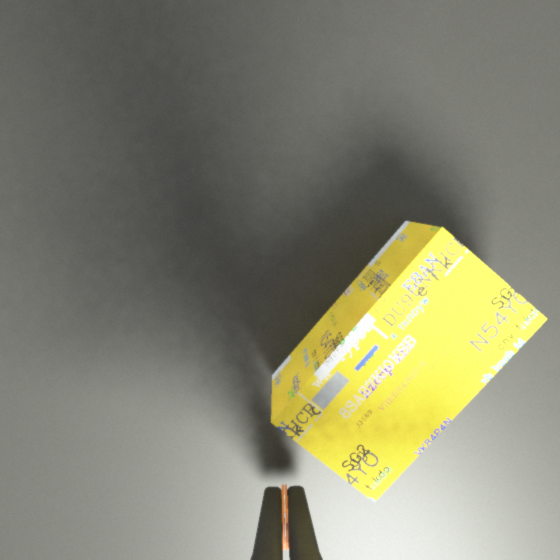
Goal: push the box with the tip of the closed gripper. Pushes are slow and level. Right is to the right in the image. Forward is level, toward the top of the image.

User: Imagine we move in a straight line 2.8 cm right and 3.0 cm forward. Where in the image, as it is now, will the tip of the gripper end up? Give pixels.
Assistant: (375, 407)

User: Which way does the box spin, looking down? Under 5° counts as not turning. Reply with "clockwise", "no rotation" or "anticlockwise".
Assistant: anticlockwise

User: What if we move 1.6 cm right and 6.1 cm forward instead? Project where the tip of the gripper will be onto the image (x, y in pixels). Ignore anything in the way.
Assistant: (339, 313)
